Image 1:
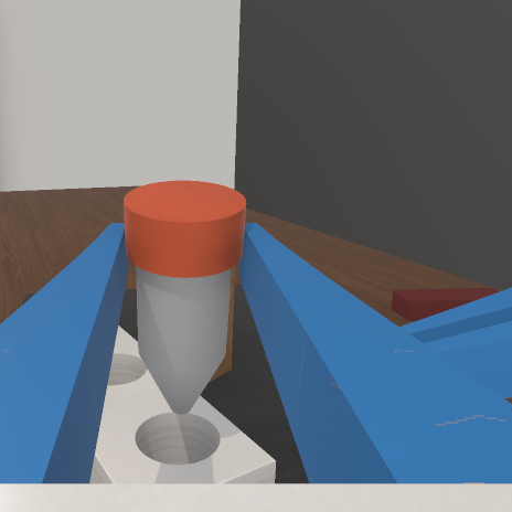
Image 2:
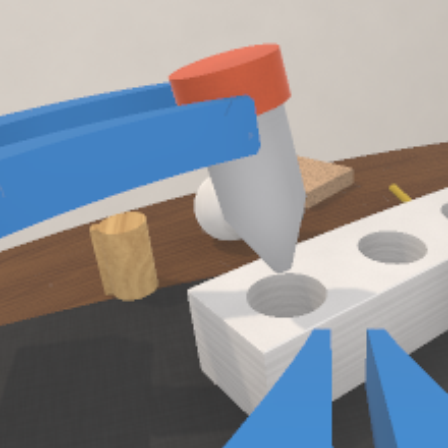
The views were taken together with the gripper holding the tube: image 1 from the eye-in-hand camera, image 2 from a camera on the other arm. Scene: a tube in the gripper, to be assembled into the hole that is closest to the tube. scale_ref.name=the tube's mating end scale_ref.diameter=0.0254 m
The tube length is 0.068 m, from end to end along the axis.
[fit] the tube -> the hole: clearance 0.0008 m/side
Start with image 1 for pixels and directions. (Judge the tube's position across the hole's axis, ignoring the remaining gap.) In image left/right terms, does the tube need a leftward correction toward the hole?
Yes
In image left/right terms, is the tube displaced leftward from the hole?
No
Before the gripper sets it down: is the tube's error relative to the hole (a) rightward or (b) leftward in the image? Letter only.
a
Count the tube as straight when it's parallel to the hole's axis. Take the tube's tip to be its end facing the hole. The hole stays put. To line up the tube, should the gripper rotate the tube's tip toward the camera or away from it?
Rotate the tip 11.4° toward the camera.
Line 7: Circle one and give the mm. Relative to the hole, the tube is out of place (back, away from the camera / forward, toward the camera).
Forward, toward the camera, 1.0 mm
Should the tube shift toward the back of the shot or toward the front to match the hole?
Toward the back
